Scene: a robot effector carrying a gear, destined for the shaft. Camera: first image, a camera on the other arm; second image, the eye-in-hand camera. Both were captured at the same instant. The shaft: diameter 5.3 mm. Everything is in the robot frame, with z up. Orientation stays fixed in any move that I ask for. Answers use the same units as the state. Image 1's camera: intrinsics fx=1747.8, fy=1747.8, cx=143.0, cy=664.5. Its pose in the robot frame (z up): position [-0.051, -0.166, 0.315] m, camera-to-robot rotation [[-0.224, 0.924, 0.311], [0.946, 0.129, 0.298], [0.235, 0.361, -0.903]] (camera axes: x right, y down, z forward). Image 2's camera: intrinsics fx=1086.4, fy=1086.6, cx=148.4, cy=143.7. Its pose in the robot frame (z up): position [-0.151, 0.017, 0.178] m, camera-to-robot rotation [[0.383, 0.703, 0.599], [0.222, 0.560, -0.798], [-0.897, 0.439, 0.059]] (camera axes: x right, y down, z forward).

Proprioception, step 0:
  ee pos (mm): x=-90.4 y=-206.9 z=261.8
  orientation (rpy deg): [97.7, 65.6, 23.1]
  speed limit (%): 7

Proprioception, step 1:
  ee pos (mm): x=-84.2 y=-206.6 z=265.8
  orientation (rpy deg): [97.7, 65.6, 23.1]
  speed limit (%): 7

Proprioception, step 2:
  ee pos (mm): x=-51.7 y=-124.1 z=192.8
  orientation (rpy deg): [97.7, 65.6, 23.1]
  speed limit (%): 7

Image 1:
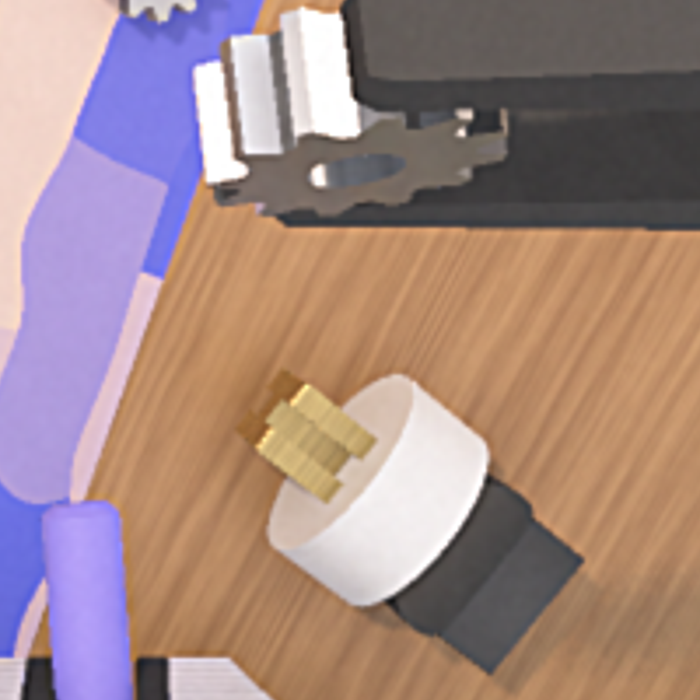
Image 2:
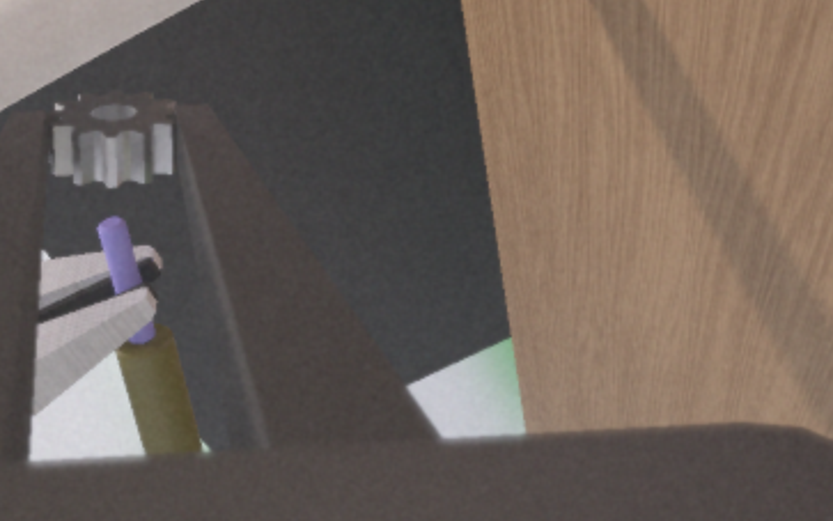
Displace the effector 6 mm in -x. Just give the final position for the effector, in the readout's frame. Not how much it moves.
x=-57.7 y=-124.1 z=192.8
